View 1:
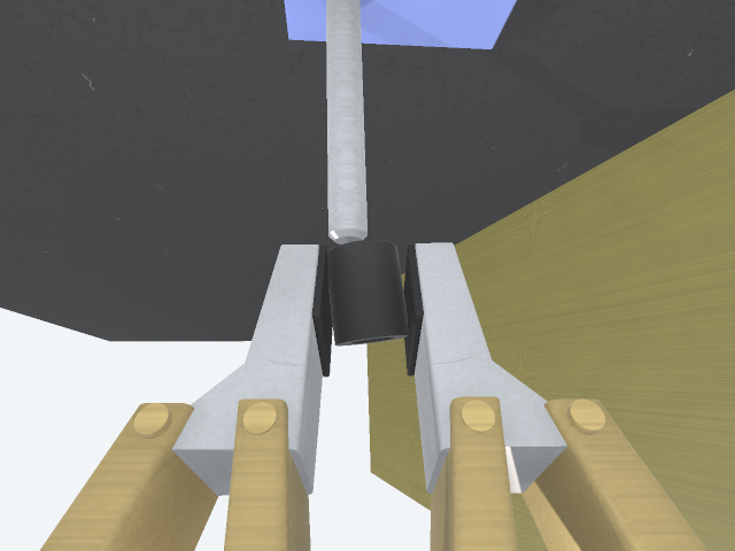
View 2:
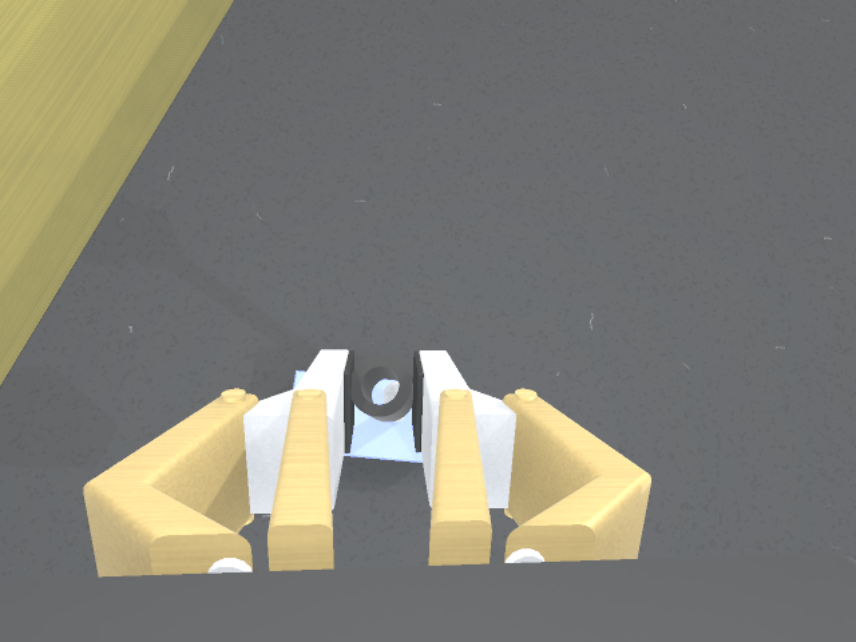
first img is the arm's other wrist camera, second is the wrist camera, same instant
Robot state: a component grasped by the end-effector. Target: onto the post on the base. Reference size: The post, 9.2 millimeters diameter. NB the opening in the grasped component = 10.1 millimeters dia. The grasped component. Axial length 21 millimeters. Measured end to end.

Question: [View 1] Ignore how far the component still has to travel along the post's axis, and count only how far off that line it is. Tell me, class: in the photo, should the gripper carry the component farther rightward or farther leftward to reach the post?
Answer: It should carry it farther leftward.

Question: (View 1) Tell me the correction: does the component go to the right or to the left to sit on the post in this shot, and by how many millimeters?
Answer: To the left, 3 millimeters

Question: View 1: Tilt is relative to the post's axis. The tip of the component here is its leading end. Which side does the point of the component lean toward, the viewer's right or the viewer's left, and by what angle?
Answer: The viewer's left, 5.5°
